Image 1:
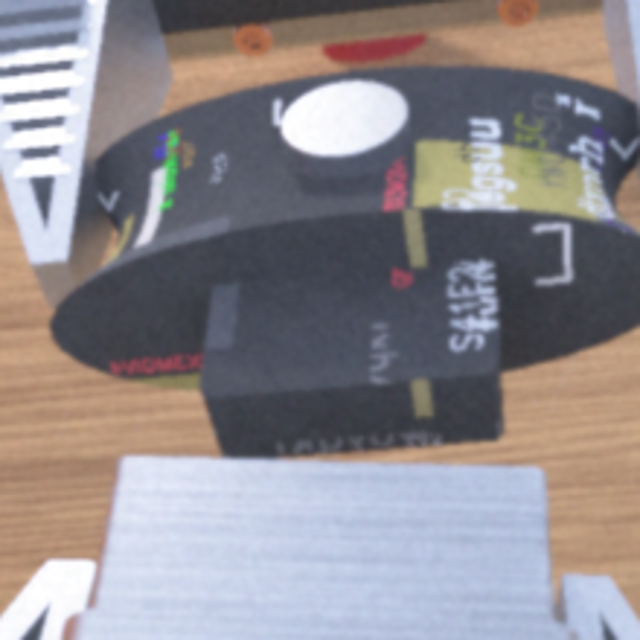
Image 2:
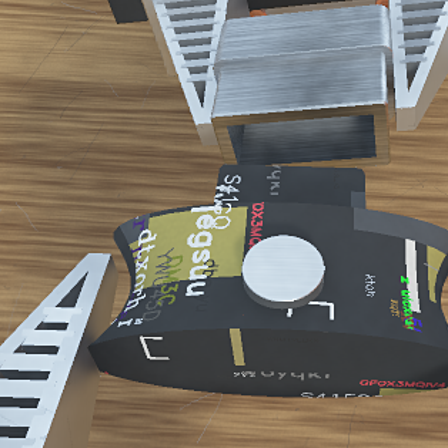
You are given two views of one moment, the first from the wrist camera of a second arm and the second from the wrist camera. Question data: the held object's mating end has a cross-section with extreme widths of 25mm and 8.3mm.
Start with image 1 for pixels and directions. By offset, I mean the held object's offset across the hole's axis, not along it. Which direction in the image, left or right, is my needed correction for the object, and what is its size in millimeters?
Left, 1.3 mm
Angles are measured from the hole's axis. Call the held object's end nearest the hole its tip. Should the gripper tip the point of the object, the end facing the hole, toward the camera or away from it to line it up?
Away from it
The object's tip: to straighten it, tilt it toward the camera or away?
Away, by 2°.
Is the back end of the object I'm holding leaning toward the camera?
No.
